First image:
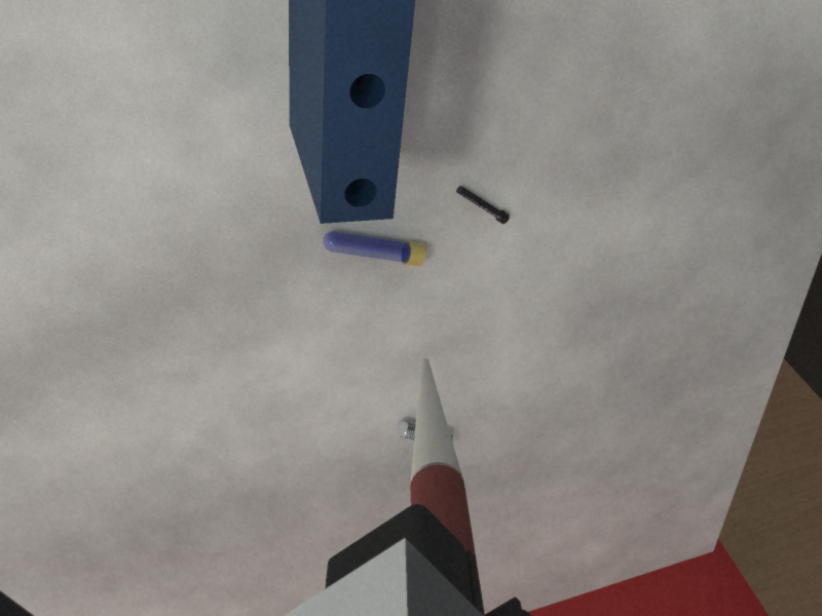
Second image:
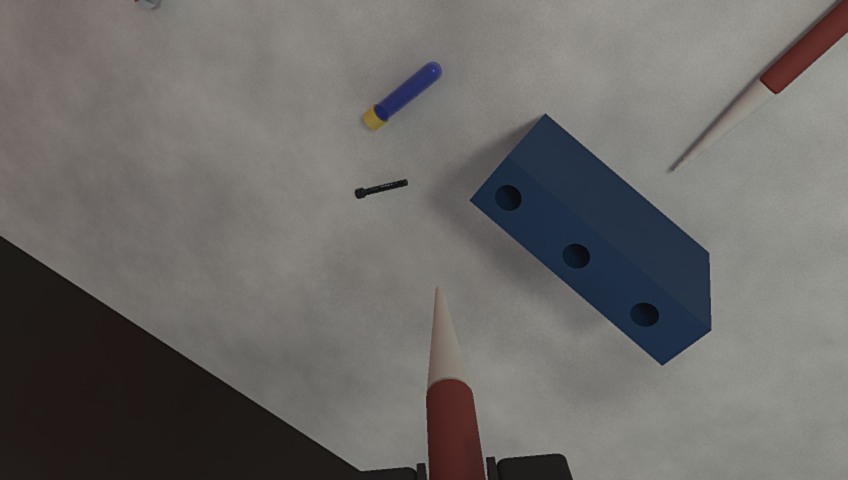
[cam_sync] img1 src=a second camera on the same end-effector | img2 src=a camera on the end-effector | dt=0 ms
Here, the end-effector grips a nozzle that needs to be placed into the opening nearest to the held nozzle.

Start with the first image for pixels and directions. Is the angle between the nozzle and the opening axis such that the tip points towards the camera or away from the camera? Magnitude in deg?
Away, 22°
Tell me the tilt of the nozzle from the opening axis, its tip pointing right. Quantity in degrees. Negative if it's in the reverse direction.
7
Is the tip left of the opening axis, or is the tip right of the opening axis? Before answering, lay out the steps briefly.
Tip at (425, 362), opening at (360, 192)
Gap along the axis ≈ 81.7 mm
Pushed straight in, it lands at (357, 194)
Its miss has a component of 3.6 px left
Scale that way ≈ 2.96 px/mm
Offset = 3.6 / 2.96 = 1.2 mm
Answer: Left
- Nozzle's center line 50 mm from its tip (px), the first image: (436, 480)
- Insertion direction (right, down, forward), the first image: [-0.26, -0.64, 0.72]
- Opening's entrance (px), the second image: (508, 198)
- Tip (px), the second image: (439, 289)
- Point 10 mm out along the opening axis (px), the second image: (501, 206)
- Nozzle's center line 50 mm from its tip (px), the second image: (449, 392)
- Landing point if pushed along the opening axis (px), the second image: (509, 195)
